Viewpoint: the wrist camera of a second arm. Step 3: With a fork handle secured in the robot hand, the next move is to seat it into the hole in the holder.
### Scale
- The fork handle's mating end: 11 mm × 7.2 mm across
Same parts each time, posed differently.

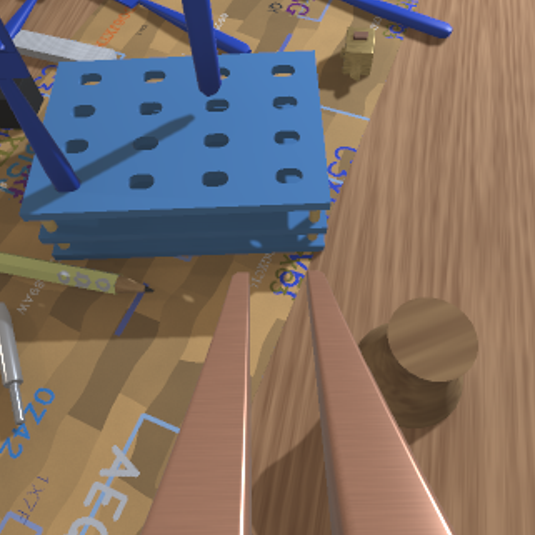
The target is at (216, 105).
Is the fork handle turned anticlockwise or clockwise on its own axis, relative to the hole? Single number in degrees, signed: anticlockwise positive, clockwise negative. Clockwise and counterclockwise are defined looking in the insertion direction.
28

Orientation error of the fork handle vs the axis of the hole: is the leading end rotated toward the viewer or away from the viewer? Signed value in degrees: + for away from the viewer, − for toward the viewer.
2
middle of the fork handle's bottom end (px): (211, 92)
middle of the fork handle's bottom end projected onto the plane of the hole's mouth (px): (213, 105)
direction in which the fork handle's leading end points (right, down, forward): [0.04, 0.46, 0.89]

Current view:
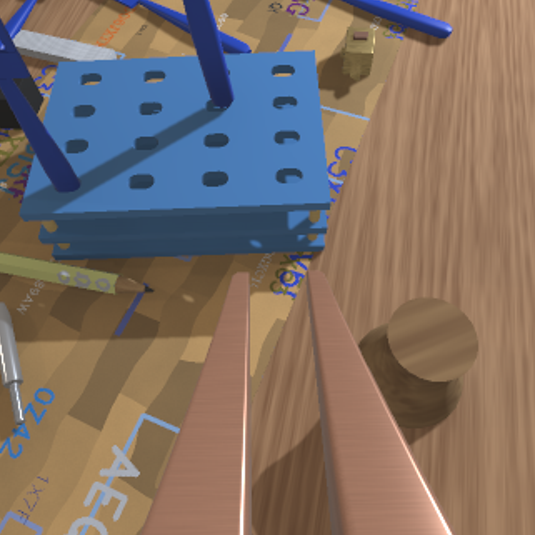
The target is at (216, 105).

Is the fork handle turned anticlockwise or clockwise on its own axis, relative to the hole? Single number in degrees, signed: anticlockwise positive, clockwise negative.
0

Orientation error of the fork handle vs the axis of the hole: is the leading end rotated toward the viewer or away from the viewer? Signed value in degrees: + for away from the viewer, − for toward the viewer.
7
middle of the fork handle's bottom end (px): (224, 104)
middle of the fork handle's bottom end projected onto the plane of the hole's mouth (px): (224, 105)
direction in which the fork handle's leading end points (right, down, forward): [0.11, 0.37, 0.92]

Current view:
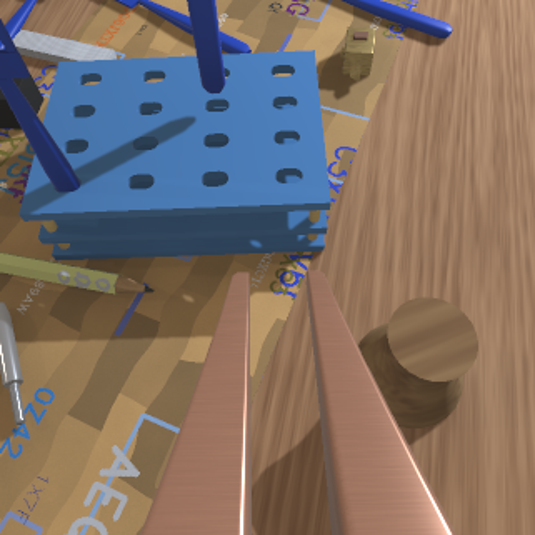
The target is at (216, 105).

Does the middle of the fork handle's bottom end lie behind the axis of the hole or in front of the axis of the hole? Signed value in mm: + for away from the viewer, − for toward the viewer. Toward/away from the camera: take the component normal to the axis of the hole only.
0.0

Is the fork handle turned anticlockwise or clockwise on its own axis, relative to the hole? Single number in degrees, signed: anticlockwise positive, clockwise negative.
0

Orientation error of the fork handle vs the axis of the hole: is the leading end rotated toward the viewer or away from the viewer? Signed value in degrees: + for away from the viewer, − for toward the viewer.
0
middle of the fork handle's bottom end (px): (214, 90)
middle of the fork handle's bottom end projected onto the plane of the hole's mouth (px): (216, 105)
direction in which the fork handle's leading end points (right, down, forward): [0.04, 0.49, 0.87]

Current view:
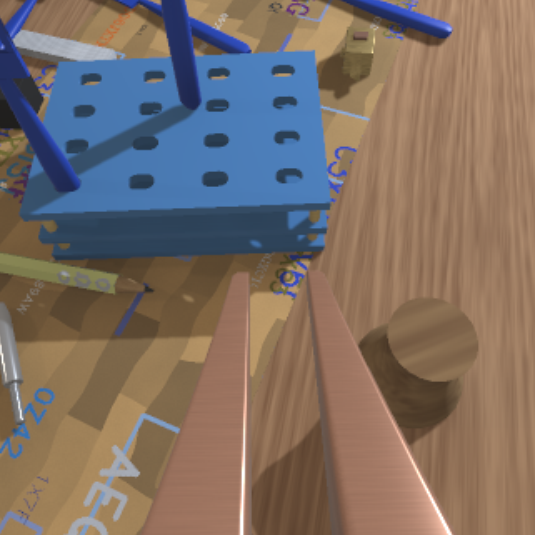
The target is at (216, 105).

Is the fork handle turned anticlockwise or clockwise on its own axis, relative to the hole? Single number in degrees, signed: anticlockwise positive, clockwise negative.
-30

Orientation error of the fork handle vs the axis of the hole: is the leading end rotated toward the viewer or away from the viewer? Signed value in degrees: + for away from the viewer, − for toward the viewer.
0
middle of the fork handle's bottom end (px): (191, 106)
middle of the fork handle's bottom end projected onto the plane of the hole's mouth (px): (191, 106)
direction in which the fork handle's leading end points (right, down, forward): [0.02, 0.49, 0.87]

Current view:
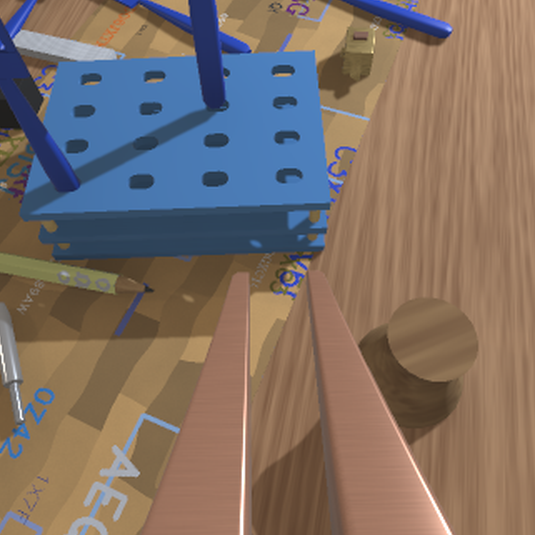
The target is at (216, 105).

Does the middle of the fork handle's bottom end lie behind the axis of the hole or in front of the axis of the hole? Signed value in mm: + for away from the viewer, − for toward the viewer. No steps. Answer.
-1.8

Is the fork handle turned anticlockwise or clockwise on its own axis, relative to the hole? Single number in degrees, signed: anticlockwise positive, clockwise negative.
1

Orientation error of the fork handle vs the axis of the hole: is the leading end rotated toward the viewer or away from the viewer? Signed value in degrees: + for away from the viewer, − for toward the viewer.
-3
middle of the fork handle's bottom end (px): (215, 105)
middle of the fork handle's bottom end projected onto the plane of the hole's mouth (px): (215, 108)
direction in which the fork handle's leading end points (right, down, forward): [0.03, 0.54, 0.84]

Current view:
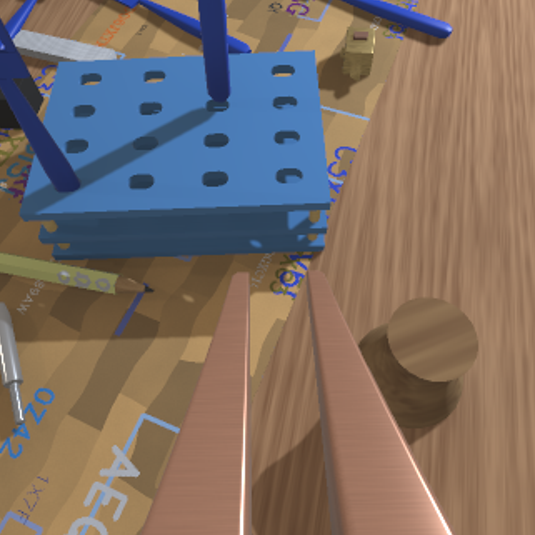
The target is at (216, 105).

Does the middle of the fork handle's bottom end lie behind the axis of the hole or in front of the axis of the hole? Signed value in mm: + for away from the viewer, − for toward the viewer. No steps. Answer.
0.3

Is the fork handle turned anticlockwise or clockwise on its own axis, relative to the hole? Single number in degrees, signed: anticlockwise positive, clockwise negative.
-16

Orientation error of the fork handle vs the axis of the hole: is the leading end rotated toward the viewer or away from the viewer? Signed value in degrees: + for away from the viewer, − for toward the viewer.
0
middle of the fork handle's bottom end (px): (219, 99)
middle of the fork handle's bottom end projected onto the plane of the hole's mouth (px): (220, 104)
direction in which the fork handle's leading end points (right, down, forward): [0.00, 0.50, 0.86]

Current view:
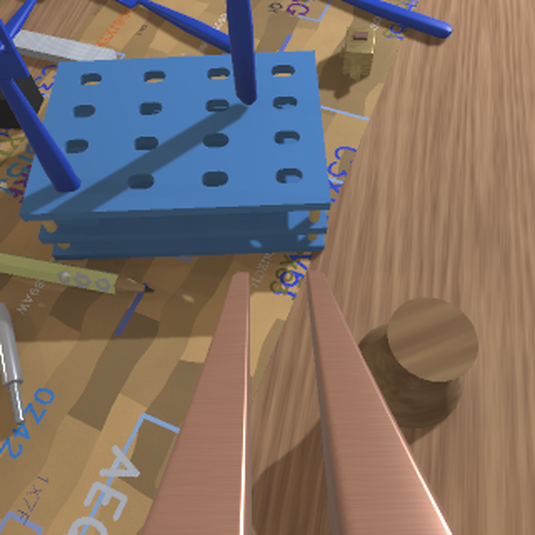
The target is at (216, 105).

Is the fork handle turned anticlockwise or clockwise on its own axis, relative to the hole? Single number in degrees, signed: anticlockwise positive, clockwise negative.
-42

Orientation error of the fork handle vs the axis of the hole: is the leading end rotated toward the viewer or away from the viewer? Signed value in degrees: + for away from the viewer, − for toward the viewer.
7
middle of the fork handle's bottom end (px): (246, 100)
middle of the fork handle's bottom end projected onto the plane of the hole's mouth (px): (247, 103)
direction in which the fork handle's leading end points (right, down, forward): [0.04, 0.38, 0.93]

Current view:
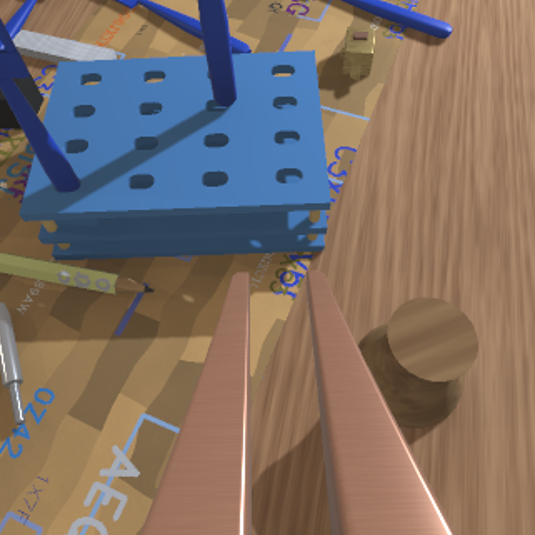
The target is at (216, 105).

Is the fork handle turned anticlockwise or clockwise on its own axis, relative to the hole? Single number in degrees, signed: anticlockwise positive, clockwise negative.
5

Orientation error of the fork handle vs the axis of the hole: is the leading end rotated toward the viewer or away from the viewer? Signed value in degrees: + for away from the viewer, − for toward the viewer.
6
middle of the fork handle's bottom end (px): (226, 103)
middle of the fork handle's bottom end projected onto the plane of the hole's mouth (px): (226, 105)
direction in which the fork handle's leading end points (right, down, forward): [0.04, 0.40, 0.92]
